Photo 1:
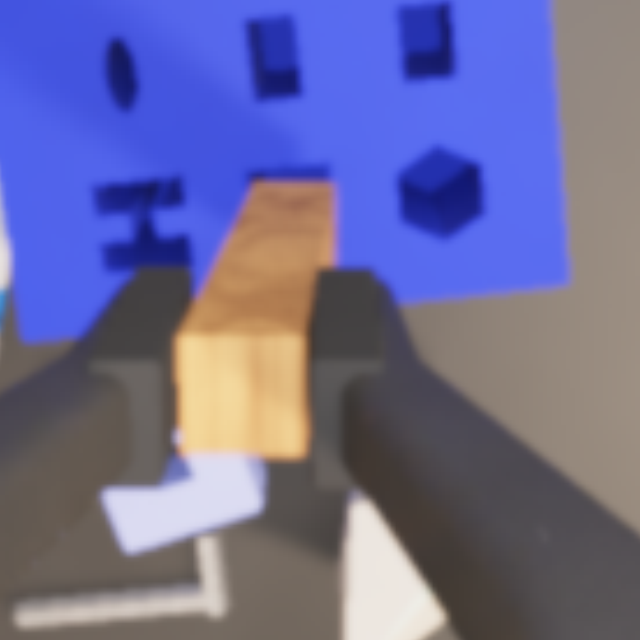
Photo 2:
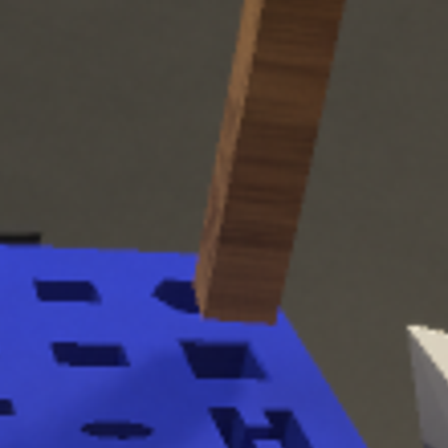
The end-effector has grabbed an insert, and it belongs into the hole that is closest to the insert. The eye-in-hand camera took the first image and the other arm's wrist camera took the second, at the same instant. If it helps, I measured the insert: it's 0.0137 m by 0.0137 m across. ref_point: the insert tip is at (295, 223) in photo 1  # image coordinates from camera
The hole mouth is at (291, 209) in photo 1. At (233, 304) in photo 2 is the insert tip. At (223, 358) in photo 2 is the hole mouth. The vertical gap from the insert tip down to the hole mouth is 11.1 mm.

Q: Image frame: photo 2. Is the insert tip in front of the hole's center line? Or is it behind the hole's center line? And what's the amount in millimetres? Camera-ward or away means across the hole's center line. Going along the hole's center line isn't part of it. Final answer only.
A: behind, 1.0 mm
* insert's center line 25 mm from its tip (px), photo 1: (284, 259)
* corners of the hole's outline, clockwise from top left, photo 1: (246, 174), (327, 165), (336, 244), (256, 253)
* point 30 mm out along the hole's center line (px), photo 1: (285, 251)
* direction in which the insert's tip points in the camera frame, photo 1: [0.04, -0.25, 0.97]
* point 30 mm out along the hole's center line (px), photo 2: (253, 213)
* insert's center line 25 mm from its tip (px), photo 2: (258, 182)
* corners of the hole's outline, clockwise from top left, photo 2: (179, 339), (248, 342), (268, 378), (197, 376)
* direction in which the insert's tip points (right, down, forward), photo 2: [-0.13, 0.83, 0.54]
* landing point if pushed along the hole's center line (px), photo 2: (222, 356)
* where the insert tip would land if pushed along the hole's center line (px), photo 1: (297, 209)
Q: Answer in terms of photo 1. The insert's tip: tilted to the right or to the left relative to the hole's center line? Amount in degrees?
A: right, 2°
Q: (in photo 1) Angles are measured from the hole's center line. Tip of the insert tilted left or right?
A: Right
